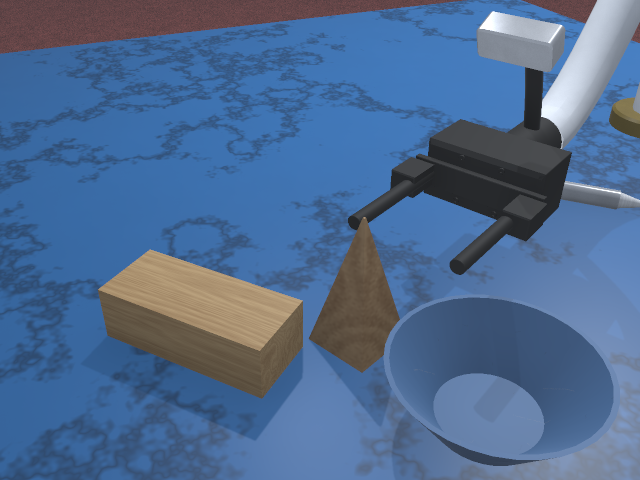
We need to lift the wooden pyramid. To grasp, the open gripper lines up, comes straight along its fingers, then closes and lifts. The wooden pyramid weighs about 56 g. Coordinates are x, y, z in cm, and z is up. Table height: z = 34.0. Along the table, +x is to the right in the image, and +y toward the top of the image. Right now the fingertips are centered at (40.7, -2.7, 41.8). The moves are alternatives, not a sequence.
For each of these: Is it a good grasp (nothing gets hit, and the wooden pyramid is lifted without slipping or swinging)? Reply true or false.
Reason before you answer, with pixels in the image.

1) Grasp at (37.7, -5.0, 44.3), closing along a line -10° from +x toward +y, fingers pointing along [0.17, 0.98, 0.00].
Open fingertips: (306, 226) and (419, 238)
Their height above the table: 10.3 cm
Way in: clear.
Between the pads: nothing. They close 1.2 cm short of it.
Answer: false

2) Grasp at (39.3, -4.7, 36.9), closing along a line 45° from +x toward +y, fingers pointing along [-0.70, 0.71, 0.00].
Open fingertips: (345, 342) and (413, 296)
Their height above the table: 2.9 cm
Way in: a finger hits the bowl at (596, 392).
Answer: false
